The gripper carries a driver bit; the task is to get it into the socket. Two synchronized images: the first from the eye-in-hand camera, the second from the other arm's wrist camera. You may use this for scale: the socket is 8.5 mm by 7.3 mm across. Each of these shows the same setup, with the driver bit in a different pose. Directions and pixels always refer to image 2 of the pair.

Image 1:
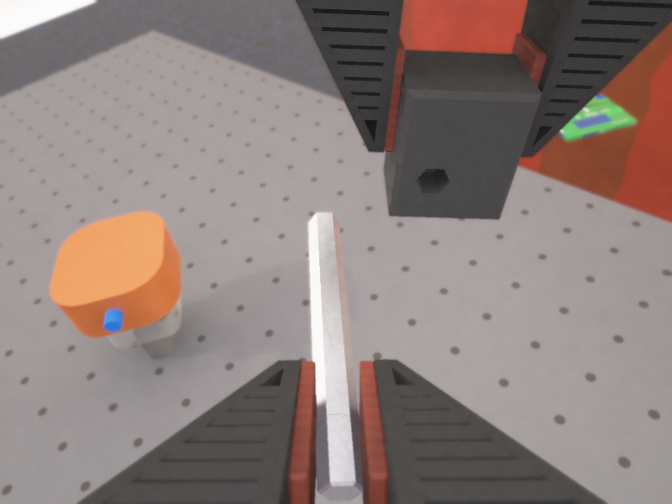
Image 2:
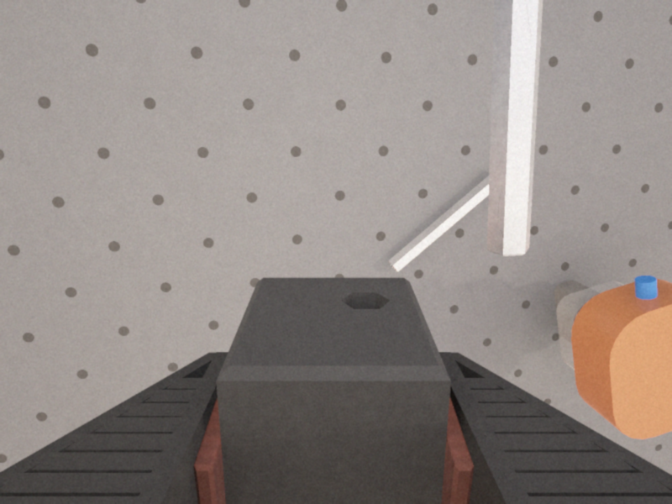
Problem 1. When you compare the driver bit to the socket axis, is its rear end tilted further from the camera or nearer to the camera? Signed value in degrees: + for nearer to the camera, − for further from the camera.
1
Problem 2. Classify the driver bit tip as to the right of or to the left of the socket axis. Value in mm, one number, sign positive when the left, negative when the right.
-24
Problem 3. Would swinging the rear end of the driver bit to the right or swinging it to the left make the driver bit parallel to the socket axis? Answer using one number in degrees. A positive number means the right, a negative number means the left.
3
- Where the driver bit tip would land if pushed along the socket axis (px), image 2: [504, 281]

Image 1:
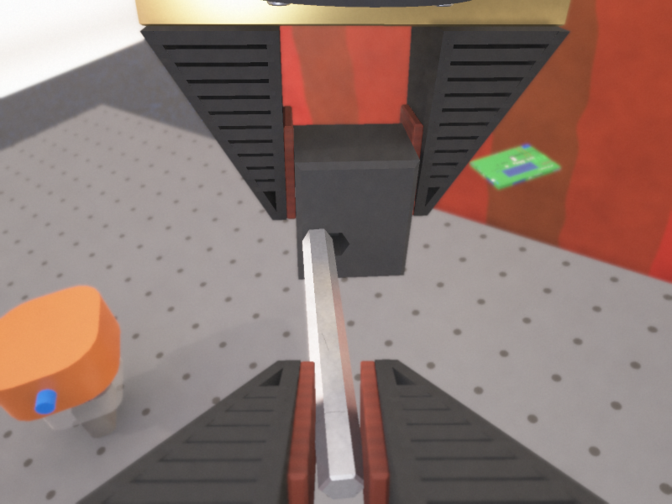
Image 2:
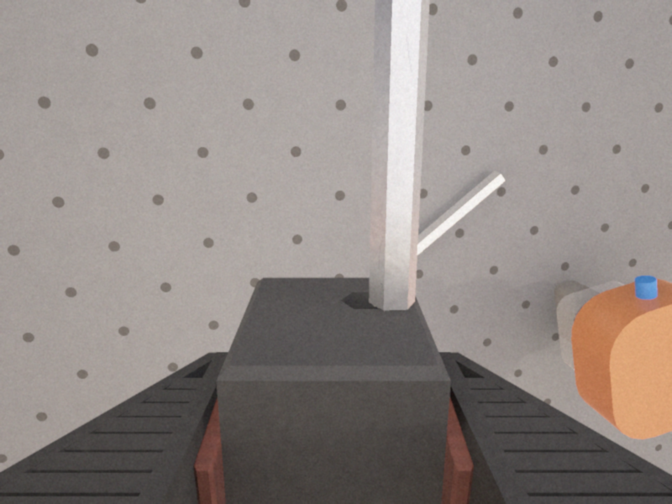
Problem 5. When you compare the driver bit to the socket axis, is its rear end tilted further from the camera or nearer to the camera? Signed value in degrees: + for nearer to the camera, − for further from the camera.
0
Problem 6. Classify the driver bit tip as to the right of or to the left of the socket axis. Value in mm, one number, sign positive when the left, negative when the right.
-4
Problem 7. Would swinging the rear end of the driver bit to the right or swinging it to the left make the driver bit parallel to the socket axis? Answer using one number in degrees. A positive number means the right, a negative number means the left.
0
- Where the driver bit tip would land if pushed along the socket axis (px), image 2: [391, 305]

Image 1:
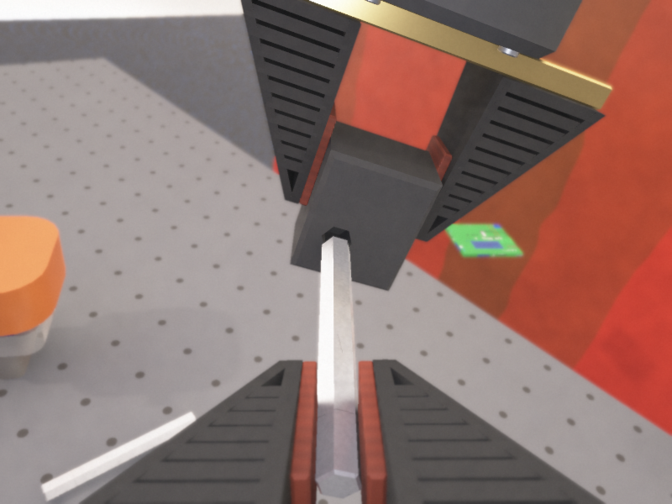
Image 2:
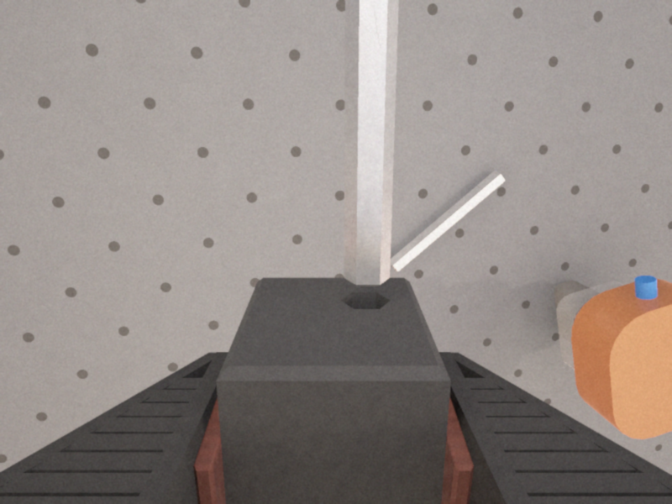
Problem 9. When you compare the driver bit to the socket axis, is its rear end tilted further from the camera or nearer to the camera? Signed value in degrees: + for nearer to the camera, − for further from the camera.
0
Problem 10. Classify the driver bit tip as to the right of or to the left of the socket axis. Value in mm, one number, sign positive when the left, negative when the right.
0
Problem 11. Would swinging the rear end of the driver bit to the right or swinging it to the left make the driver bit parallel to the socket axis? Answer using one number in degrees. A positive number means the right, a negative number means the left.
0
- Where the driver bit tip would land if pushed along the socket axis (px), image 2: [366, 300]

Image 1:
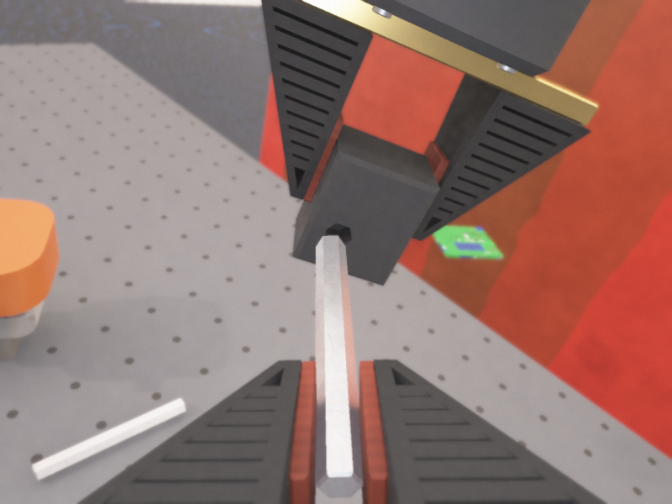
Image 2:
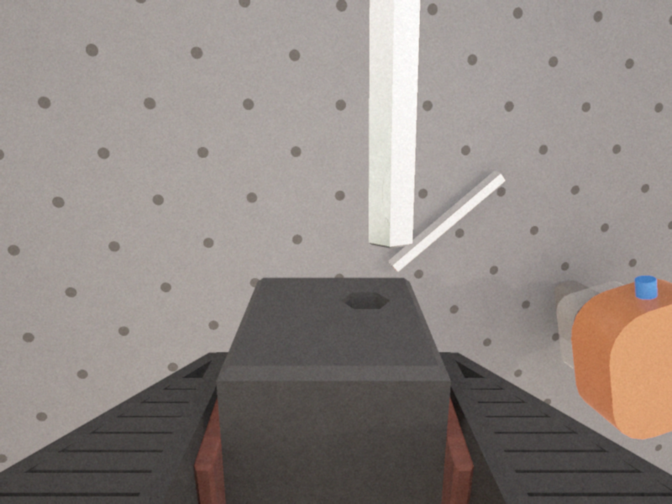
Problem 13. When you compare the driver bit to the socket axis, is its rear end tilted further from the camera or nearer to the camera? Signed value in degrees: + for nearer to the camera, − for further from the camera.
0
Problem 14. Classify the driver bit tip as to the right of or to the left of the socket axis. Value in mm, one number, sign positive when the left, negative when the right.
-4
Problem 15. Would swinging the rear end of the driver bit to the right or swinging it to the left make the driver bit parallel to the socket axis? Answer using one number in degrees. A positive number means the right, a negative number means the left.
1
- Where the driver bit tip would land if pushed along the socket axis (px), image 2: [388, 307]

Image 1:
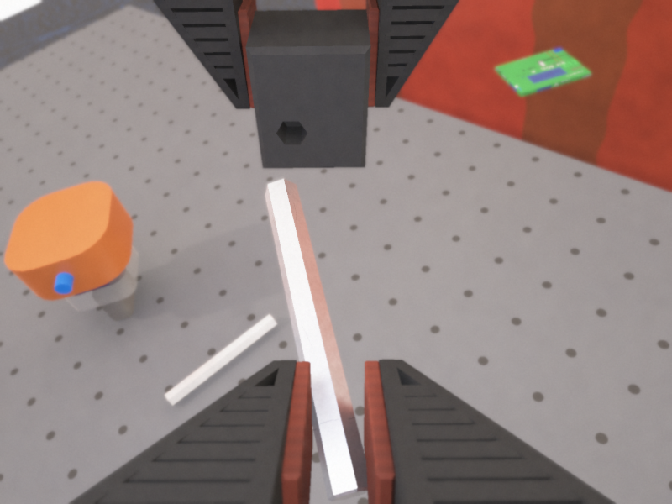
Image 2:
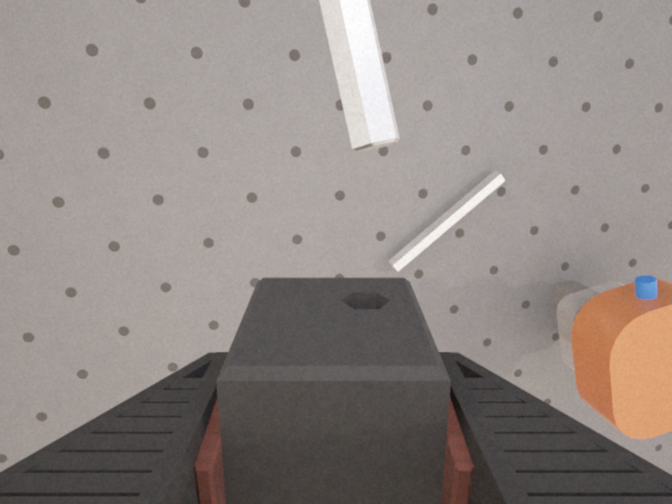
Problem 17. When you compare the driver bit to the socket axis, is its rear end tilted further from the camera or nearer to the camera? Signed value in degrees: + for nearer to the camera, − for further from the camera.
-10
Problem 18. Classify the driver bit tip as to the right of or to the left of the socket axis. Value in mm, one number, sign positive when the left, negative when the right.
-1
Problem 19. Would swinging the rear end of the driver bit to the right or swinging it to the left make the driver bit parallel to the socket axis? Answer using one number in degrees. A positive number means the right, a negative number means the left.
14
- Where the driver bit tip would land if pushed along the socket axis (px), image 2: [373, 305]
